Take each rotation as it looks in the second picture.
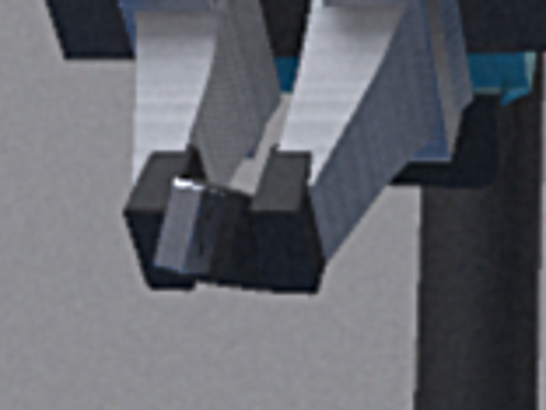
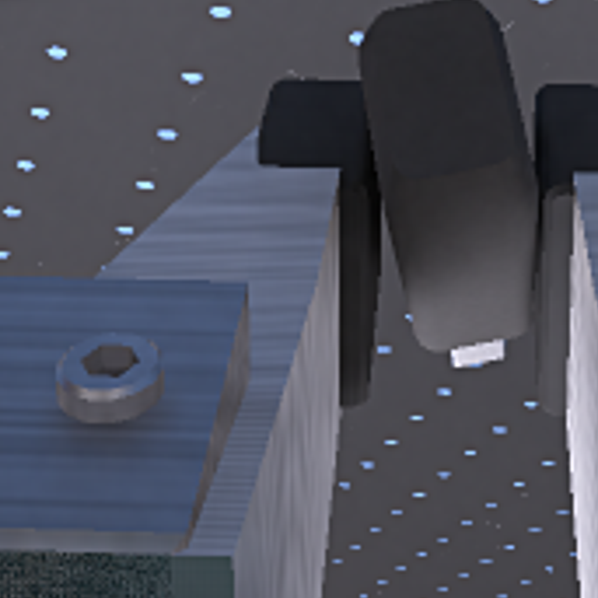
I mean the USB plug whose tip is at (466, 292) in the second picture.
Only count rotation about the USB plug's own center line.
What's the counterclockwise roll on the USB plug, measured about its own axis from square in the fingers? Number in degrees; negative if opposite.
12

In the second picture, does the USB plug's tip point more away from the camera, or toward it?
away

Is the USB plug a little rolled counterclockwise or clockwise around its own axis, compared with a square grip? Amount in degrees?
12° counterclockwise
